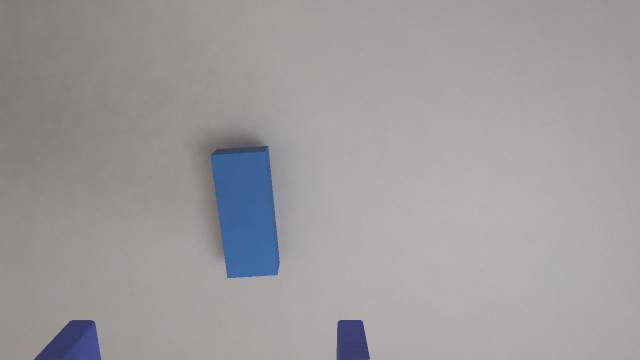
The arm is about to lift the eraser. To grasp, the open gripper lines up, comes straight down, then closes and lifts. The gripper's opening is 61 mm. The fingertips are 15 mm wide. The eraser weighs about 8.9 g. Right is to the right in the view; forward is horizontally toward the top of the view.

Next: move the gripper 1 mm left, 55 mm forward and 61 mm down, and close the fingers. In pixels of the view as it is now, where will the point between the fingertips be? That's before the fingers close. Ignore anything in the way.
[244, 110]

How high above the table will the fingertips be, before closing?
7 mm

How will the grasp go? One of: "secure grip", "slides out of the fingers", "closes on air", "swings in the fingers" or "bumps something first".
closes on air

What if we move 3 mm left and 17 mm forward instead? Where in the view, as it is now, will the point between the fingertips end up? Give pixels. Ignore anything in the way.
[202, 289]

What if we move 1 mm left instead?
[214, 349]
